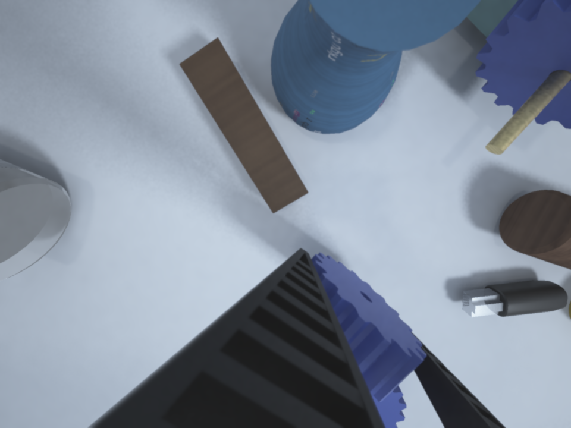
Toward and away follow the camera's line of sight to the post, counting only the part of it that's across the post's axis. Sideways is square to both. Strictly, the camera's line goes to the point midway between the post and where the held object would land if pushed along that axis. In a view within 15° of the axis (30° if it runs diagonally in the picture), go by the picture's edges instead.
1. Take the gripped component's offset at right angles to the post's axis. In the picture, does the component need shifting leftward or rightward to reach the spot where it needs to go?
It needs shifting leftward.
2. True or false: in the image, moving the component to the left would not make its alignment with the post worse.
True
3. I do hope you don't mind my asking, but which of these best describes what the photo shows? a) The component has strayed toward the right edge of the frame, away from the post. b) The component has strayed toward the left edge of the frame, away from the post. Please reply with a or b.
a
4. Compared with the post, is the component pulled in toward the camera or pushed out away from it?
Pushed out
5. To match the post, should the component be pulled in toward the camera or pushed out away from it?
Pulled in
